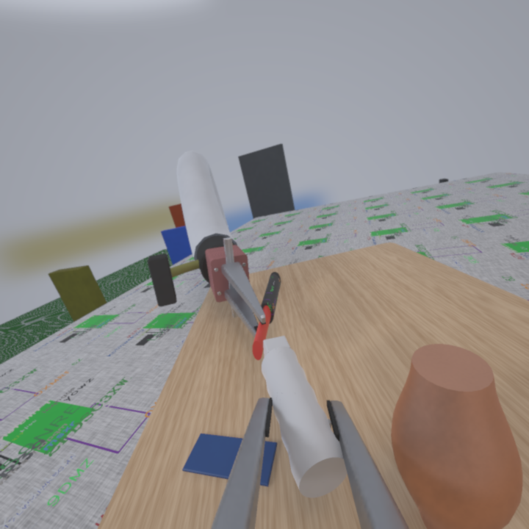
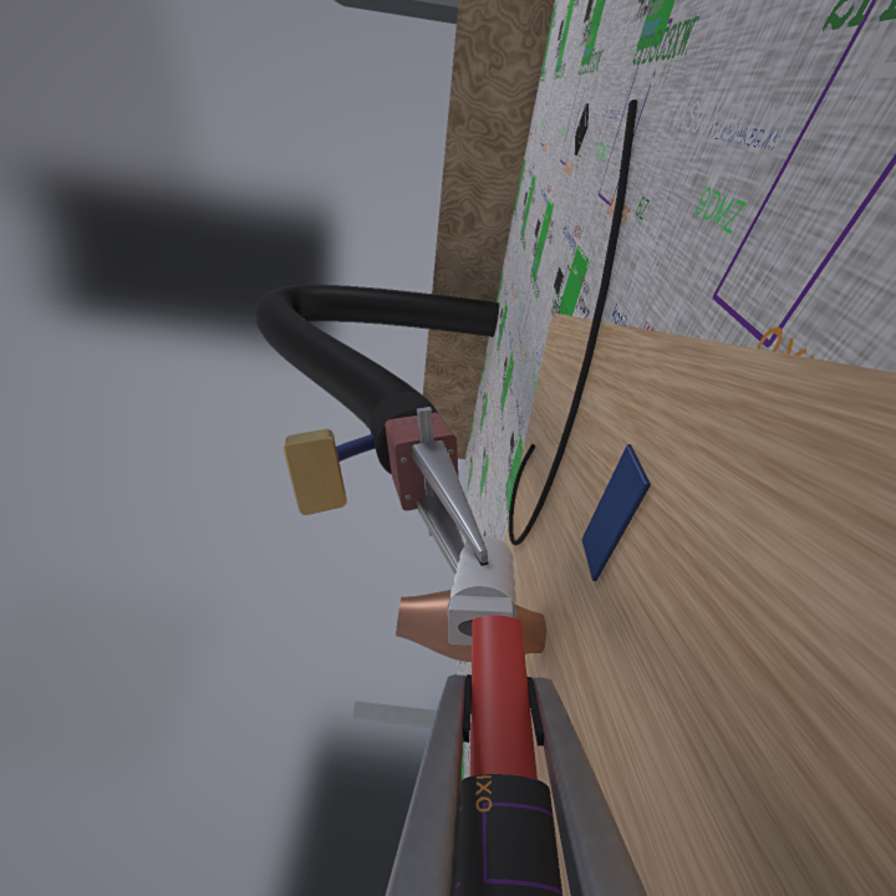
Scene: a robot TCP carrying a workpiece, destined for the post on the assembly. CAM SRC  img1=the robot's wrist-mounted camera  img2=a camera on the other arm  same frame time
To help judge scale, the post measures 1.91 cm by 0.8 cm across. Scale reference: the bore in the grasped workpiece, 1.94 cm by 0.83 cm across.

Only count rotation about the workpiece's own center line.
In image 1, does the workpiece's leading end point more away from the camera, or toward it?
away
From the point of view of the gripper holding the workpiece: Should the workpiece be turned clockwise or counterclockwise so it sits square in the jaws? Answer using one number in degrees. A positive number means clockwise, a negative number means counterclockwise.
0
